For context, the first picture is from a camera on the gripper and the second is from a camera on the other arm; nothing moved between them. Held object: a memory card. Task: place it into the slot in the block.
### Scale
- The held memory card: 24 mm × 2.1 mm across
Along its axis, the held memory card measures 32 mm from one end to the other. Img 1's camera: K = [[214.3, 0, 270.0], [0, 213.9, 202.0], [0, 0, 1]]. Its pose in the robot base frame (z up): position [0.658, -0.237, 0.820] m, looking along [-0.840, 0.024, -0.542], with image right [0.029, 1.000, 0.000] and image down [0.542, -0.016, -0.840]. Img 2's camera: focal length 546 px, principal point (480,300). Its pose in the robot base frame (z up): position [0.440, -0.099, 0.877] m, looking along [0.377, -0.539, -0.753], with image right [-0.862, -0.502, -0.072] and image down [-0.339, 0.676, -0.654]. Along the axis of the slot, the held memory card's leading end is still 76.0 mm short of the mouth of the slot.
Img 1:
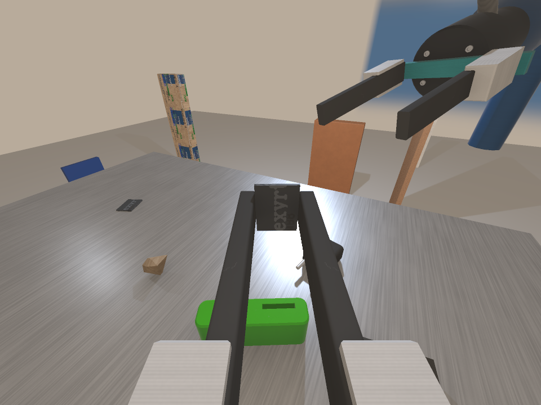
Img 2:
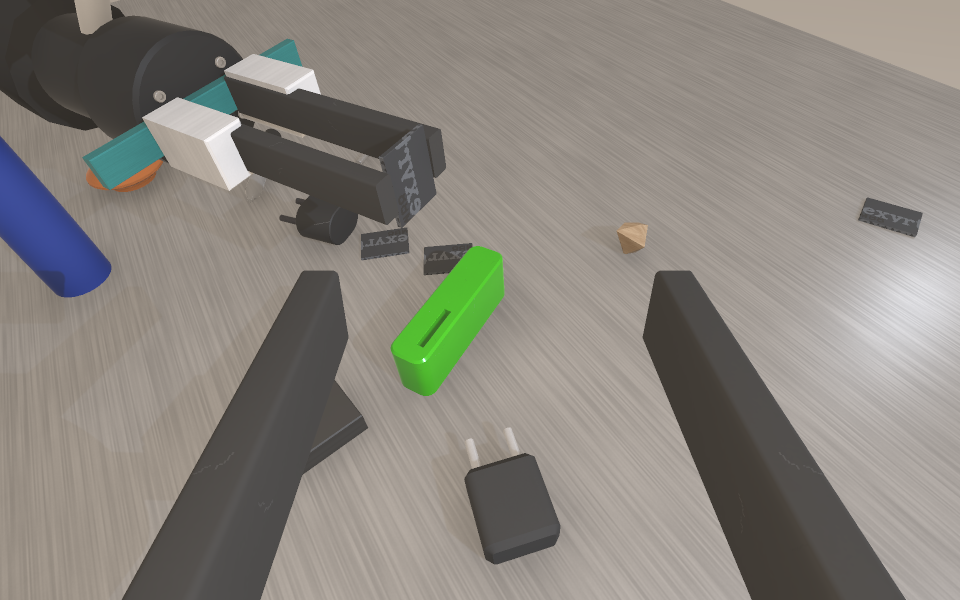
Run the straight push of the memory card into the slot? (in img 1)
No. Swing the memory card's tail end 2.5° away from the camera, pivoting on its bottom. Shift the memory card 2.7 mm right and 2.5 mm towards the camera. Then guide it straight in.
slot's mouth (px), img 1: (278,306)
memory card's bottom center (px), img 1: (276,229)
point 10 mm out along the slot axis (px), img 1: (278,298)
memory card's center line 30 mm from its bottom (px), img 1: (277,187)
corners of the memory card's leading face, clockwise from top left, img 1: (257,228), (296,228), (296,230), (256,231)
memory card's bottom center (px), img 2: (417,210)
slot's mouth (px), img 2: (434,327)
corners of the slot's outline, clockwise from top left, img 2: (444,308), (450,311), (423,347), (416,344)
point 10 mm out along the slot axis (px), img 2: (431,315)
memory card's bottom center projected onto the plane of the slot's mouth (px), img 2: (441,326)
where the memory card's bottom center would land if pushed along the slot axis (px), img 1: (275,302)

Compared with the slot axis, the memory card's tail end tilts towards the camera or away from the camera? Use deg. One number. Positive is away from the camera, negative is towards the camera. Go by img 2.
2.2

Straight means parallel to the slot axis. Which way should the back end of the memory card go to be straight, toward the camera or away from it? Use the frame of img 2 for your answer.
Toward the camera, by 2.2°.
